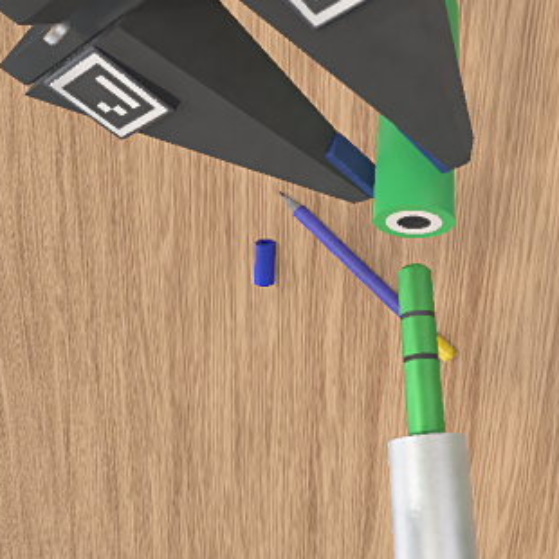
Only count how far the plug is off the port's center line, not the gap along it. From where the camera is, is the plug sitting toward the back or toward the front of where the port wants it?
front
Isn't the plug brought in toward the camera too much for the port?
Yes
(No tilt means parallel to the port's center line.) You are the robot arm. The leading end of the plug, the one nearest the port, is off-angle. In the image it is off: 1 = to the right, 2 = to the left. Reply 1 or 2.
2
